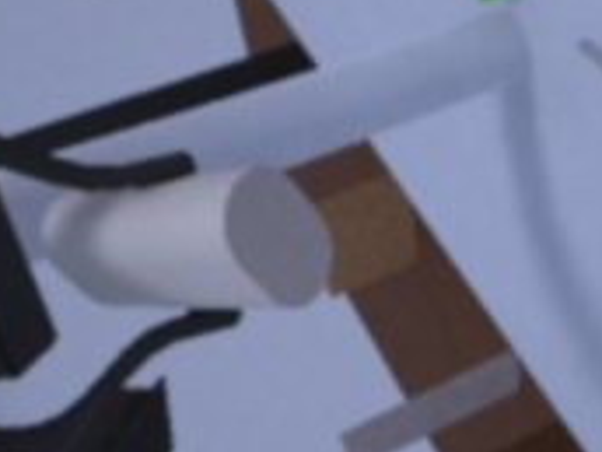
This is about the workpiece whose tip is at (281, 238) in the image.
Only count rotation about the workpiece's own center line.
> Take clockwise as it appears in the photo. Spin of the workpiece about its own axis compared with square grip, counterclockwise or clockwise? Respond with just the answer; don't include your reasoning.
Counterclockwise
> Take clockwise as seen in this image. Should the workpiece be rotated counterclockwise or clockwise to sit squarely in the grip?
Clockwise
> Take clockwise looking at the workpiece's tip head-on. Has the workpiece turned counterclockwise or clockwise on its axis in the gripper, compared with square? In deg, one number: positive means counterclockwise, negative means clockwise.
24
